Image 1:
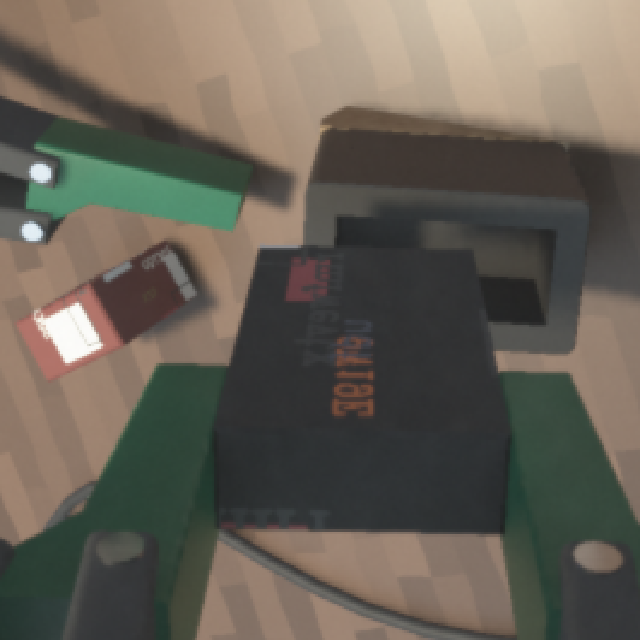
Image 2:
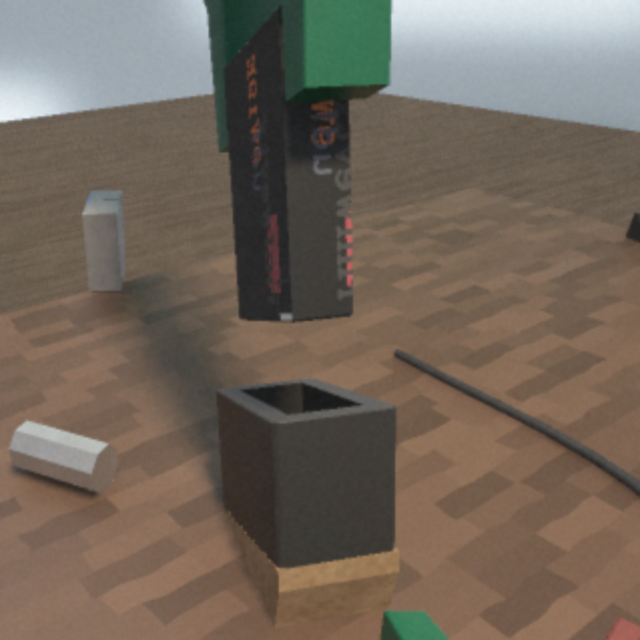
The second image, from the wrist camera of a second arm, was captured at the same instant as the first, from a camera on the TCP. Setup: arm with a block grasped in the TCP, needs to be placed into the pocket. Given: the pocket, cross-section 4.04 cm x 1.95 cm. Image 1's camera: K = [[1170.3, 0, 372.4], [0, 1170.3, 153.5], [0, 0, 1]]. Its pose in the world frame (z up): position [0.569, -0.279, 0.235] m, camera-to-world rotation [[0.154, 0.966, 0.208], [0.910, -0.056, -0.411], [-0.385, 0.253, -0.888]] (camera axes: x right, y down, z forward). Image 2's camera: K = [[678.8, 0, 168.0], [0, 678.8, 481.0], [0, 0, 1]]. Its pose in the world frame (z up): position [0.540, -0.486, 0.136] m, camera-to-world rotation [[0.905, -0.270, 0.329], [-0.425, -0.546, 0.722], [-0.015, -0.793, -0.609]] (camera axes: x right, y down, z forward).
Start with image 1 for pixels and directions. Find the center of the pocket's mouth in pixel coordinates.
(442, 271)

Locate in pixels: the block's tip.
(365, 284)

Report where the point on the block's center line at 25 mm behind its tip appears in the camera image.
(364, 354)

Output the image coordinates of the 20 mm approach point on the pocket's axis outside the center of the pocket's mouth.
(445, 317)

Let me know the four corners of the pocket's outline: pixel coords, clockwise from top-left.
(336, 214), (557, 229), (546, 326), (331, 311)

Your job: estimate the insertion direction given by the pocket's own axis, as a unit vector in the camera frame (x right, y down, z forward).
[0.03, -0.30, 0.95]

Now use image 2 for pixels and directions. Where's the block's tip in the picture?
(291, 318)

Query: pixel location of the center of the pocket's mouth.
(295, 396)

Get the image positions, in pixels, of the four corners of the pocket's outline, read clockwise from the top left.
(238, 390), (301, 382), (364, 405), (287, 415)

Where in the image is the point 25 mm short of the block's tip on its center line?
(286, 205)

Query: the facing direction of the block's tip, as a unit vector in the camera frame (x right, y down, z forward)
[0.09, 0.96, 0.26]

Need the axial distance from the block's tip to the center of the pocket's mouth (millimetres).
21.6

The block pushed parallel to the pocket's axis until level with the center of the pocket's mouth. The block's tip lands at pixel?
(294, 408)

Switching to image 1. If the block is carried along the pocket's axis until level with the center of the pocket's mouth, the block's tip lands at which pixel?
(370, 237)

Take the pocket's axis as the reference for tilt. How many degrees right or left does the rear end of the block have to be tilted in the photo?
2° left.

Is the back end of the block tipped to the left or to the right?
right

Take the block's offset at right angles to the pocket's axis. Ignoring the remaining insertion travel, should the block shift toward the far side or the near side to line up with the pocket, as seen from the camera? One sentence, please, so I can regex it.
It should shift toward the far side.

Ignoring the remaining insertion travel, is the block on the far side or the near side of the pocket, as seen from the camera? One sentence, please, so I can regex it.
It is on the near side.

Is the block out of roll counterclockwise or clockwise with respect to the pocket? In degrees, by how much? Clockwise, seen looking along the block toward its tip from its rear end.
2° counterclockwise

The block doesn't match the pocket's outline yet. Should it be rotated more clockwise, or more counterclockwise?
It should be rotated more clockwise.

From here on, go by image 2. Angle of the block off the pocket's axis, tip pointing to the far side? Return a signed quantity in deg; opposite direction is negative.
-2

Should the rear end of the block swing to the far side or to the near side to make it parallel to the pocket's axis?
Near side
